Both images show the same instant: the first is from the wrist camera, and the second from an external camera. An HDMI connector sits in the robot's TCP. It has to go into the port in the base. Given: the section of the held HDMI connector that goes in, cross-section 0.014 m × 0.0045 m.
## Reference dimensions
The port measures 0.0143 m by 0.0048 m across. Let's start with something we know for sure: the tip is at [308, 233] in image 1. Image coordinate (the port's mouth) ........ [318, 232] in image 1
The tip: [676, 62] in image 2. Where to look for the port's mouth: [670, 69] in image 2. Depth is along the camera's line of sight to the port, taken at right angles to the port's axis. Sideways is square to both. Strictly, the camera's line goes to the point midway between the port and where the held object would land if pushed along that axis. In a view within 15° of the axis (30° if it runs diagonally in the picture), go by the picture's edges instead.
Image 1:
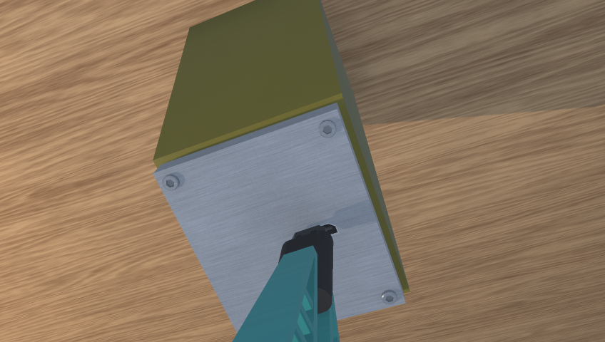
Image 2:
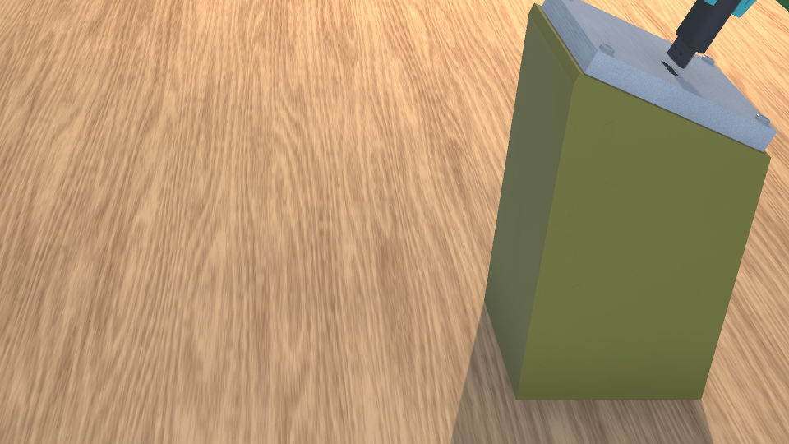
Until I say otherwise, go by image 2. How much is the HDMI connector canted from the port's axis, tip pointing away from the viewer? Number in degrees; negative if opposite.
-1
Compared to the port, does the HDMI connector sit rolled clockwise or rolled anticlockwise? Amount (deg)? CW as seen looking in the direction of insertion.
2° anticlockwise
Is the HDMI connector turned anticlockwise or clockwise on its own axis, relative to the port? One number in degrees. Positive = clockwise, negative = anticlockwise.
-2
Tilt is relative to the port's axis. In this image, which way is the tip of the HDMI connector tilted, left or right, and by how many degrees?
Left, 2 degrees
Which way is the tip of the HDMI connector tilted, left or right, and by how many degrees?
Left, 2 degrees
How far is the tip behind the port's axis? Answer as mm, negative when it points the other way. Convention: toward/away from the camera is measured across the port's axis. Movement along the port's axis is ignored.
+4
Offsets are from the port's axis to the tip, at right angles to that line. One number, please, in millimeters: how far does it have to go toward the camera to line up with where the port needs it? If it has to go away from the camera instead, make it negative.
+4 mm
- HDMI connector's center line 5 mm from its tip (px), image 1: [308, 239]
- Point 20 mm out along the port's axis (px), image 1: [316, 260]
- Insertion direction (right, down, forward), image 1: [0.07, -0.38, 0.92]
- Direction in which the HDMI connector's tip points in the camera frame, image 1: [0.08, -0.35, 0.93]
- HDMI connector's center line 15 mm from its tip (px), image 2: [697, 31]
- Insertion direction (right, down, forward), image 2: [-0.44, 0.80, 0.42]
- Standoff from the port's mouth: 3 mm
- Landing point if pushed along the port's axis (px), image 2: [672, 68]
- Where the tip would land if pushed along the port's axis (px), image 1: [309, 229]
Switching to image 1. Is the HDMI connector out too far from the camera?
No
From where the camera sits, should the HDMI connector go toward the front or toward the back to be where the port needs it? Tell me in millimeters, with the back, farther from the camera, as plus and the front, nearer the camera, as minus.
+1 mm
